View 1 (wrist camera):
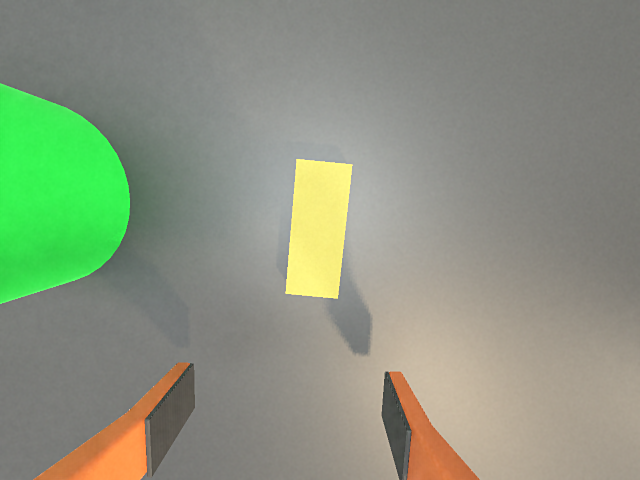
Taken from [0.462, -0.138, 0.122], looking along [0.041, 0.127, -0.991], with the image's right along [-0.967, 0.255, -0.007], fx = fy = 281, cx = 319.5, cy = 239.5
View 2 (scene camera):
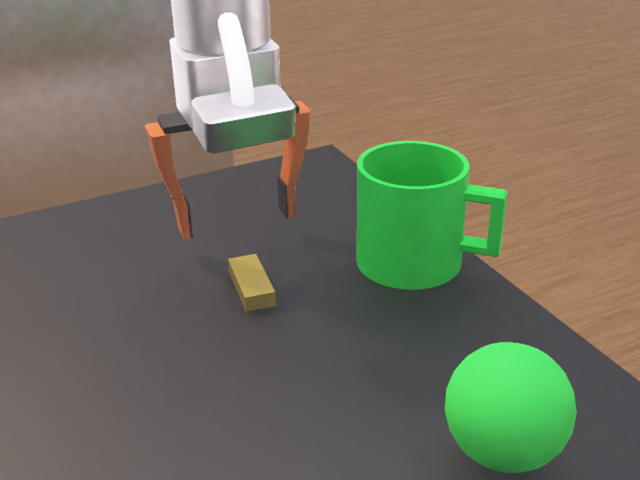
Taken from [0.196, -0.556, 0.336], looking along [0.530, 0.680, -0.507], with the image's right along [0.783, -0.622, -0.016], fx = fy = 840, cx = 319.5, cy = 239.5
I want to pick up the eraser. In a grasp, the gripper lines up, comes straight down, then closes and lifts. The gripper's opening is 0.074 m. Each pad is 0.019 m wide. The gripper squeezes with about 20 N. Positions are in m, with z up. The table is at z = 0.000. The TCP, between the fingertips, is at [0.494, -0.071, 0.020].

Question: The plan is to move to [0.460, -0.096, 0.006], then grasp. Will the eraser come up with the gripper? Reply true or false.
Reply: true
